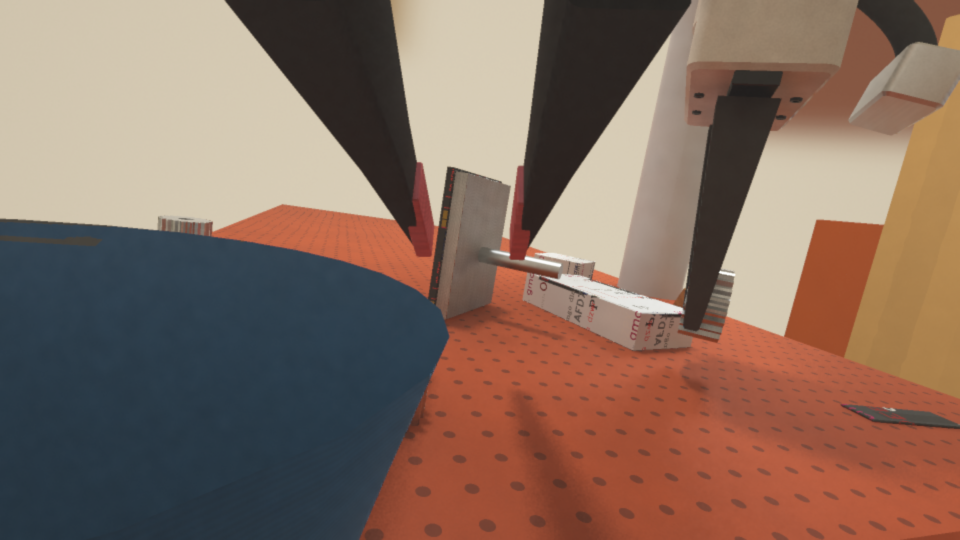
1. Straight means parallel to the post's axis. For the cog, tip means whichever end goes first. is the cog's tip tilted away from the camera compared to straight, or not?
yes
